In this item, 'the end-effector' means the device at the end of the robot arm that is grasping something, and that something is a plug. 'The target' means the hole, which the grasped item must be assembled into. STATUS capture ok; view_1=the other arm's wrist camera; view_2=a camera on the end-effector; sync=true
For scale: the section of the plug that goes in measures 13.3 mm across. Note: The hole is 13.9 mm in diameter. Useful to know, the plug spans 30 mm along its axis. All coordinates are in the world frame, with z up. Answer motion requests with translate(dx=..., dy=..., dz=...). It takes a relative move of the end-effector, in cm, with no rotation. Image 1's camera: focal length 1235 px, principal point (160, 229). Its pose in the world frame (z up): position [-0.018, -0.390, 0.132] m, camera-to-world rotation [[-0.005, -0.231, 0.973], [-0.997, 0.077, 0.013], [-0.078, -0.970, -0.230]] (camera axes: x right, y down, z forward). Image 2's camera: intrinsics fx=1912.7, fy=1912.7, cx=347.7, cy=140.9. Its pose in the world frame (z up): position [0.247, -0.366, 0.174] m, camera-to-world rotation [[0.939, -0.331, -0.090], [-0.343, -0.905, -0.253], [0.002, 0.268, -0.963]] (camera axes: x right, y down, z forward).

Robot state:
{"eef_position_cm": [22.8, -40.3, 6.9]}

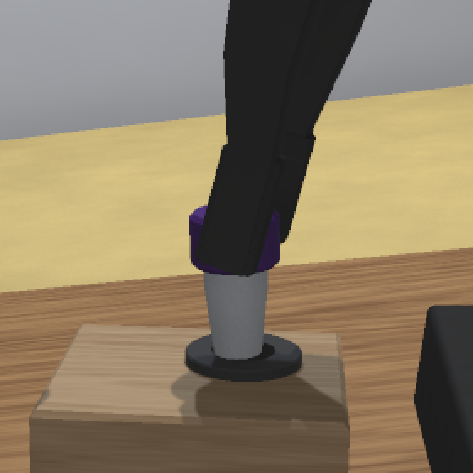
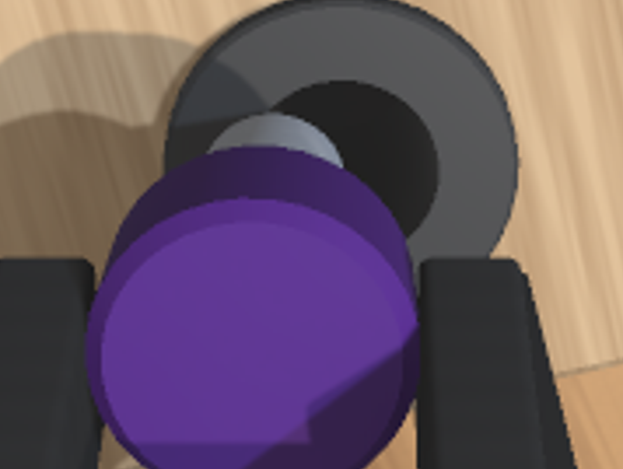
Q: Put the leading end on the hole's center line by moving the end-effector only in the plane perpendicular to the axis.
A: translate(dx=0.5, dy=-0.2, dz=0.0)
